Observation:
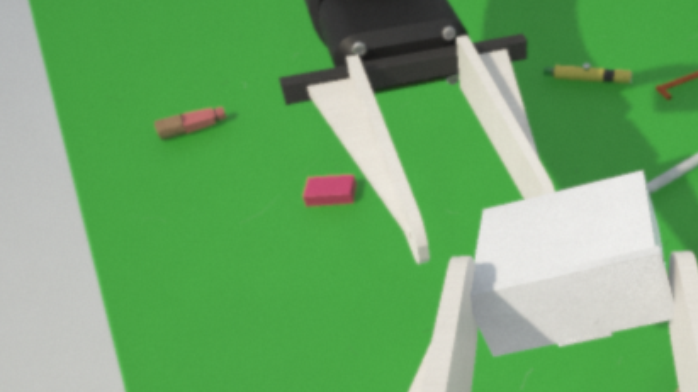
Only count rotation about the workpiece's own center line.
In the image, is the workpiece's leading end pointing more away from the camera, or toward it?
Away
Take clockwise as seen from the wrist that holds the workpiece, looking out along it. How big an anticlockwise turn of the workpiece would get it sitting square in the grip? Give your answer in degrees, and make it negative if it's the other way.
-15
